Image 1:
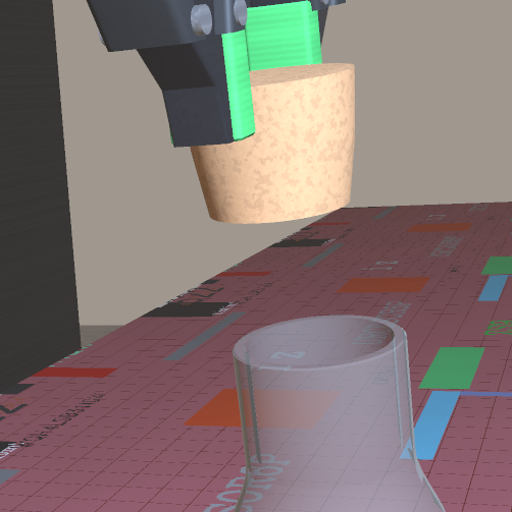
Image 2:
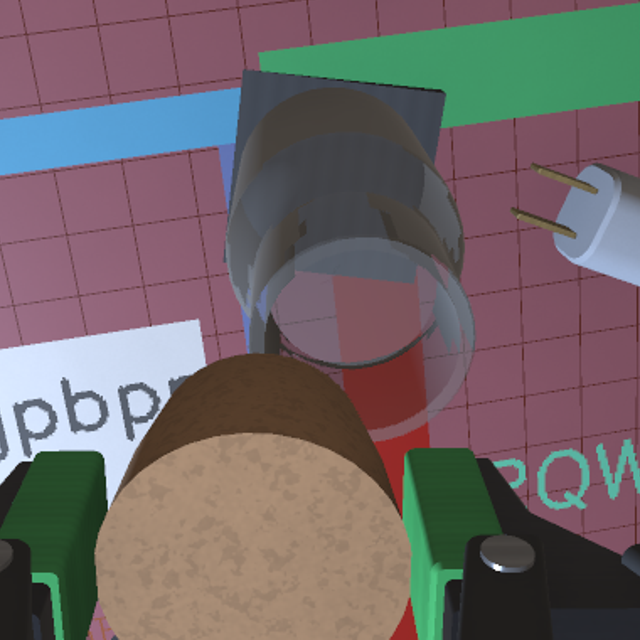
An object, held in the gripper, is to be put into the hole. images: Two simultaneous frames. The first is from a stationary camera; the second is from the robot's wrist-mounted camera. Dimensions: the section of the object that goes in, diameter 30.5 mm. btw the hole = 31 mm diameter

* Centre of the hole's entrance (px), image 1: x=318, y=340
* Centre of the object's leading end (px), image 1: x=279, y=207
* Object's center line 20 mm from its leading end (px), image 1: x=268, y=101
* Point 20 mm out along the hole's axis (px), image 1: x=309, y=246
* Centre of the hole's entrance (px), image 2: x=362, y=343
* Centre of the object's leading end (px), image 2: x=259, y=449
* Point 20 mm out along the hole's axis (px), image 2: x=373, y=403
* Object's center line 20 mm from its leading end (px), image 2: x=254, y=547
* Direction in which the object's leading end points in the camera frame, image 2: [-0.01, -0.30, 0.95]
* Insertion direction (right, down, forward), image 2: [-0.01, -0.30, 0.95]
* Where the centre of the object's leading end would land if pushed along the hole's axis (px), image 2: x=264, y=345
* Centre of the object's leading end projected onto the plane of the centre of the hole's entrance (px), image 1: x=295, y=364
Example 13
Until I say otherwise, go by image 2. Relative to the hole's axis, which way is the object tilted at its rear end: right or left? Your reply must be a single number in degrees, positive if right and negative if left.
0
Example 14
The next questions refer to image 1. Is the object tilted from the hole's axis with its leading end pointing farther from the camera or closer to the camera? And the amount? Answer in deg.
0 degrees
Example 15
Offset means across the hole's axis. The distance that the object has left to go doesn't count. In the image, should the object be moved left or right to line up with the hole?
Right
